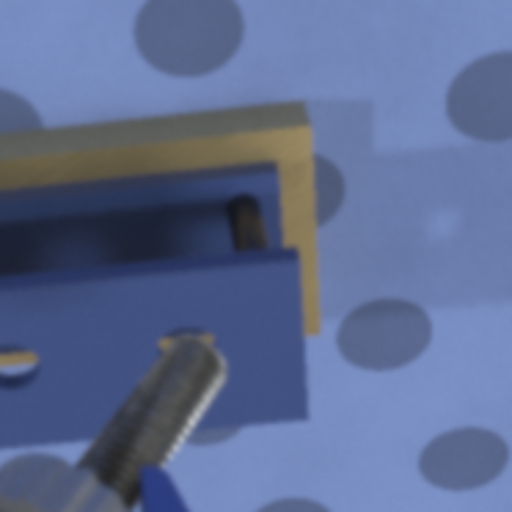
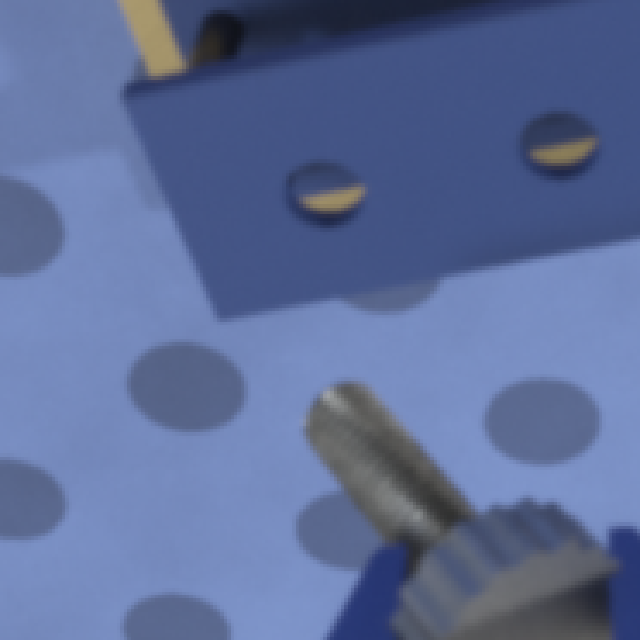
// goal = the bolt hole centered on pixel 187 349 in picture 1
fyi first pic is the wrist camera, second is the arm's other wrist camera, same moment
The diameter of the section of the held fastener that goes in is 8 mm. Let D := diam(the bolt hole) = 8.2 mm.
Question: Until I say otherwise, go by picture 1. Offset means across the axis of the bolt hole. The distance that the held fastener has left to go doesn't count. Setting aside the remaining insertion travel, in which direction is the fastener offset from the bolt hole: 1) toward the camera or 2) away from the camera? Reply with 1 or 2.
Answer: 1

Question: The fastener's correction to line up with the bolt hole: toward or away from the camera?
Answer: Away

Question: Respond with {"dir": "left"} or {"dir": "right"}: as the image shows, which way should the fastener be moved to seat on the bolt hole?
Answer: {"dir": "left"}

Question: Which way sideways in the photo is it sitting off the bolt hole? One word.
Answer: right

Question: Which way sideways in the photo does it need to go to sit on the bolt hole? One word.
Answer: left

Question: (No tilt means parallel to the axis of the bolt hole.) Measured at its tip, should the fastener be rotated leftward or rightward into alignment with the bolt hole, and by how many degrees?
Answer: Leftward, 32°

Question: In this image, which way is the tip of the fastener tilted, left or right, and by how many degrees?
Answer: Right, 32 degrees

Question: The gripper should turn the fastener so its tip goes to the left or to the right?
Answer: So the tip goes to the left.
